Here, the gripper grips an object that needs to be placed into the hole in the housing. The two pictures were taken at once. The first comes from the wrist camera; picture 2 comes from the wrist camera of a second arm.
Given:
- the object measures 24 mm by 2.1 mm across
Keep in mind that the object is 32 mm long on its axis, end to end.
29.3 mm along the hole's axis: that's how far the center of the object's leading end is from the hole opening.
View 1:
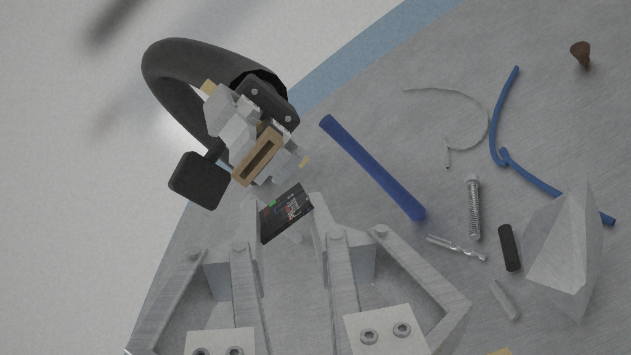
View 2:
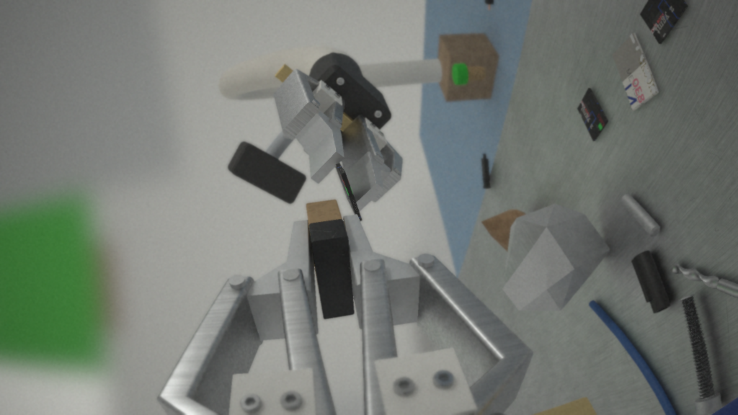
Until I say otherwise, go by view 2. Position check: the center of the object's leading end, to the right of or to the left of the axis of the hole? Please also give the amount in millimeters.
14.8 mm right
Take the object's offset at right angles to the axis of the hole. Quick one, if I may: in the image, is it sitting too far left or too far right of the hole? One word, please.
right
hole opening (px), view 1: [256, 160]
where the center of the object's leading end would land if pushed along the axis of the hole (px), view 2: [366, 234]
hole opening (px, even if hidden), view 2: [325, 239]
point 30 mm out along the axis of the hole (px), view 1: [253, 180]
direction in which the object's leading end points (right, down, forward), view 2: [0.22, 0.36, -0.91]
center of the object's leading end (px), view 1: [279, 199]
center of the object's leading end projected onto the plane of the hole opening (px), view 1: [278, 176]
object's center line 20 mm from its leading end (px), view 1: [283, 214]
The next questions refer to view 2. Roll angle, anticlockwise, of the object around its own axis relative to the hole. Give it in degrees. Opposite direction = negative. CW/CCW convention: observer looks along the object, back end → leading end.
-13.8
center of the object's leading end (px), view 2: [352, 198]
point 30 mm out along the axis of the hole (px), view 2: [317, 201]
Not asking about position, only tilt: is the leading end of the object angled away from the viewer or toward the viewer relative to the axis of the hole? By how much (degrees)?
7.6 degrees toward
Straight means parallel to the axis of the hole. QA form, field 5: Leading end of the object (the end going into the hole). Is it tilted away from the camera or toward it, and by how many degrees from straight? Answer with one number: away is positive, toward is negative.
-7.6°
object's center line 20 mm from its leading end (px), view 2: [344, 183]
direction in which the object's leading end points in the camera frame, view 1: [-0.19, -0.24, 0.95]
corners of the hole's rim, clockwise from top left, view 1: [269, 139], [274, 144], [244, 180], [238, 175]
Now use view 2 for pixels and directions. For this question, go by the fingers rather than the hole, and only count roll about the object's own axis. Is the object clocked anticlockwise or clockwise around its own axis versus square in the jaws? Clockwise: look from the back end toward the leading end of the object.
anticlockwise
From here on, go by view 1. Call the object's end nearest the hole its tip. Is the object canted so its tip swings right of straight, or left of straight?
Left
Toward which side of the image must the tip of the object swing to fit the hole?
Right
